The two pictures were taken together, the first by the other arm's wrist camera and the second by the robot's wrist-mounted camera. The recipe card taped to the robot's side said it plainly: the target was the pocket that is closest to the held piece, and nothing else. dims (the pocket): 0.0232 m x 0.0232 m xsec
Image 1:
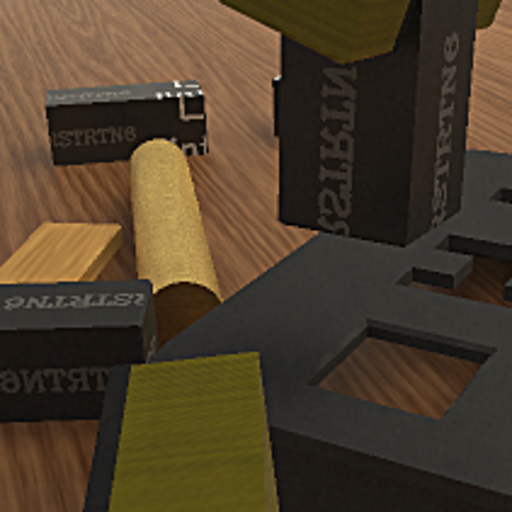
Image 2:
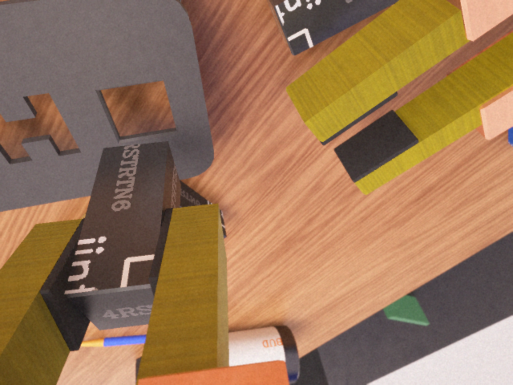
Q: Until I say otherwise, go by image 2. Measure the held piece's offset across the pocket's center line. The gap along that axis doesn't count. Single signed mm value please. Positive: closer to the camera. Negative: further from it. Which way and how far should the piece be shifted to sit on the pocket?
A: 5.1
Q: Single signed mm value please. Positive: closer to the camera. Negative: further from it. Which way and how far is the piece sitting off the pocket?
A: -5.1
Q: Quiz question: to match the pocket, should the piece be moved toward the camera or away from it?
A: Toward it
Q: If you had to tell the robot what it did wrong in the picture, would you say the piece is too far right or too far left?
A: I'd say it's too far right.
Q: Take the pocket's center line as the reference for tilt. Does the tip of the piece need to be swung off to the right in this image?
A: No.
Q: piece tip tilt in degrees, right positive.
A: 5
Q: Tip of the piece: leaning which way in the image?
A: Right
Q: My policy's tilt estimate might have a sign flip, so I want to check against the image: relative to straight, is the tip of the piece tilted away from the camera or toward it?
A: The tip is tilted toward the camera.
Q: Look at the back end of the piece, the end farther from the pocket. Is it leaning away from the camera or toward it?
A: Away
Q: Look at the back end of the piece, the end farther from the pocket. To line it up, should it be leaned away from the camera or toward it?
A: Toward it
